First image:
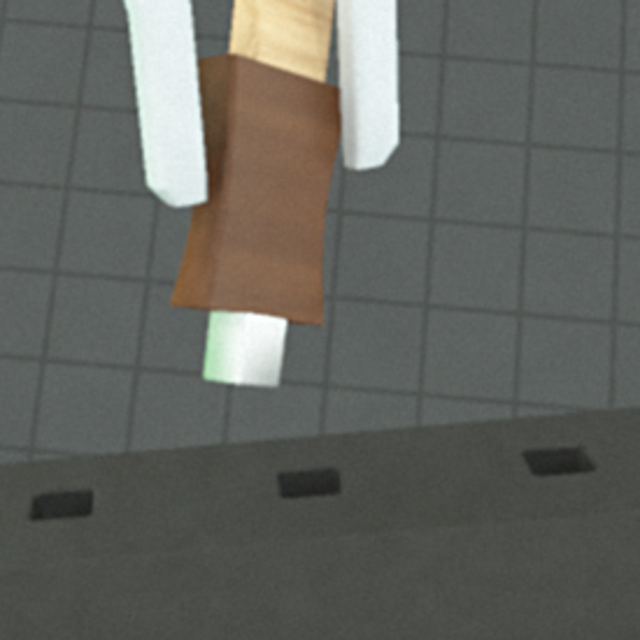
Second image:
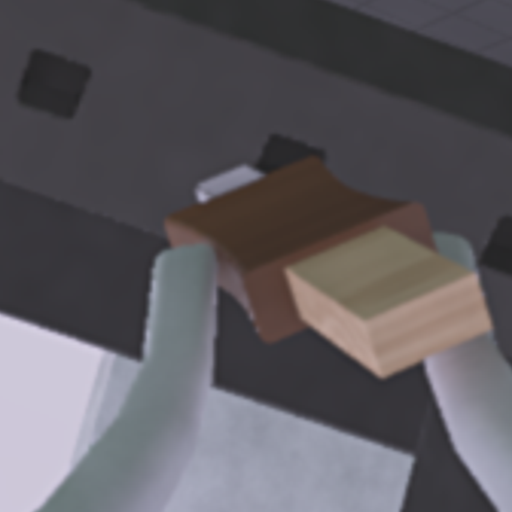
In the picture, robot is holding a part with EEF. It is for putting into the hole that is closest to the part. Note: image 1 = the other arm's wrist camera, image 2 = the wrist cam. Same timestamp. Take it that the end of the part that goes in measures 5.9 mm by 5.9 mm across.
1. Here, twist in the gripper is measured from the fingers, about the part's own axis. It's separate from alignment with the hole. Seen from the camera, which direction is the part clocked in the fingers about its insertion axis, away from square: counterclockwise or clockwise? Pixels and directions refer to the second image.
counterclockwise
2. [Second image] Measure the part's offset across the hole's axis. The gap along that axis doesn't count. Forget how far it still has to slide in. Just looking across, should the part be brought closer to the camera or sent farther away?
farther away
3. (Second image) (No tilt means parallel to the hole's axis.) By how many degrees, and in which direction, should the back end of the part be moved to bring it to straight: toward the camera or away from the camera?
15.9°, away from the camera
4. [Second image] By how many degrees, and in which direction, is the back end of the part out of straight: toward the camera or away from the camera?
15.9°, toward the camera
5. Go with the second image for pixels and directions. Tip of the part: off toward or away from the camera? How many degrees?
Away, 15.9°
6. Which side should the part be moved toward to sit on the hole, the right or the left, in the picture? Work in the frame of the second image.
right
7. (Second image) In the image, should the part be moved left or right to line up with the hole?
Right
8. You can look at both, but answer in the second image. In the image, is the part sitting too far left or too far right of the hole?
Left
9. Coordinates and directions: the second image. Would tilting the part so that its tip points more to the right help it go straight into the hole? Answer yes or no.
yes
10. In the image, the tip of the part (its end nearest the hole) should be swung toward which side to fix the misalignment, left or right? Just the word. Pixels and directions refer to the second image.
right
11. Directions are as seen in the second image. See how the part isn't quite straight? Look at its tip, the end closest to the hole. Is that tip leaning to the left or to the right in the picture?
Left
